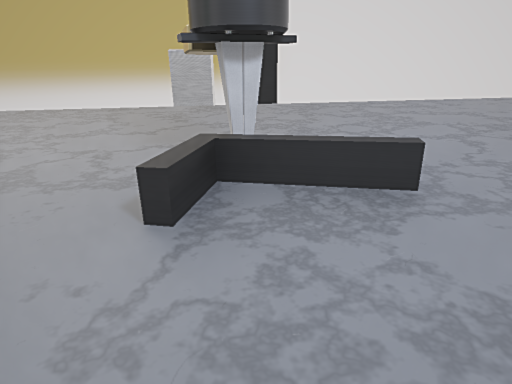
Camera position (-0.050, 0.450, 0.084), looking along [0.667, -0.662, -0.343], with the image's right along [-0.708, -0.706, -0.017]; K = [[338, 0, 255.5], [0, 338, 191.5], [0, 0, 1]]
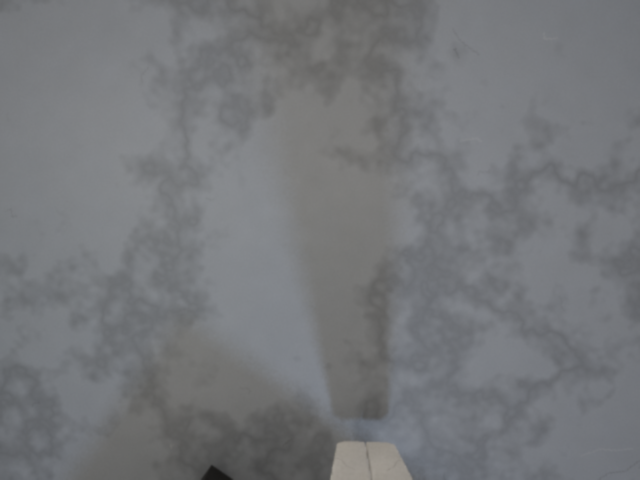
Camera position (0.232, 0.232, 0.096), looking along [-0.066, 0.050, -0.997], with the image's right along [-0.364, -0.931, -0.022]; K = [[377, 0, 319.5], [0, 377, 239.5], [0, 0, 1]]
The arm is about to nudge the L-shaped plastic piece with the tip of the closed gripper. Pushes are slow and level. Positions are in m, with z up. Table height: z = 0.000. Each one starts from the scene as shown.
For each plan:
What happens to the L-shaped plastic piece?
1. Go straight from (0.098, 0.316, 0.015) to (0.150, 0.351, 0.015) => It slides, and turns clockwise by about 15° (seen from above).
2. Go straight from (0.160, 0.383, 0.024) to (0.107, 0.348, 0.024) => It slides, and turns counterclockwise by about 15° (seen from above).
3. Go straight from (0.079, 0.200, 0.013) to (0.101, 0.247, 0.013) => It slides, and turns clockwise by about 10° (seen from above).
